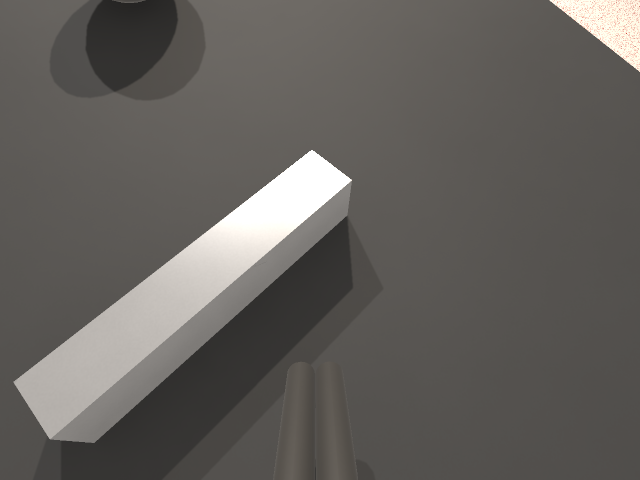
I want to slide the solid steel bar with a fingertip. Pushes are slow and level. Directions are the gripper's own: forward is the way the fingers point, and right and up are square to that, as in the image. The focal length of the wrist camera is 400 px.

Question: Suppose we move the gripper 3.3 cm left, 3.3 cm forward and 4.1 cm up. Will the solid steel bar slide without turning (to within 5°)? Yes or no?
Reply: No

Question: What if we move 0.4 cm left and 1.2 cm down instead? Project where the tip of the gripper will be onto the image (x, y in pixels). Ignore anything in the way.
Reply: (302, 417)

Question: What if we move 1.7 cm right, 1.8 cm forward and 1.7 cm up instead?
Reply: (364, 309)

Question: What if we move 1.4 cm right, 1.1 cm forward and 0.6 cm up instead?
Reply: (357, 348)
